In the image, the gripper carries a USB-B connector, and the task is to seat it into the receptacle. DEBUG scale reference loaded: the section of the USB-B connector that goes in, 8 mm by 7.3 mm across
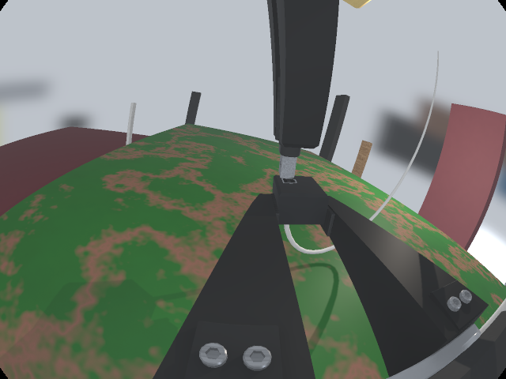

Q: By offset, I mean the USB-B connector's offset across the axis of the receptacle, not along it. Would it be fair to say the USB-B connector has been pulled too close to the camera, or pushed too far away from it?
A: pulled

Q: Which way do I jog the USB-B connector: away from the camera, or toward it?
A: away

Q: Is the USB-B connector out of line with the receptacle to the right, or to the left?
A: left

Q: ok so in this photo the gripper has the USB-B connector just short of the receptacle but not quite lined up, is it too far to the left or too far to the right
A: too far to the left

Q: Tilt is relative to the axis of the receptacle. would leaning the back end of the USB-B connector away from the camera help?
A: yes
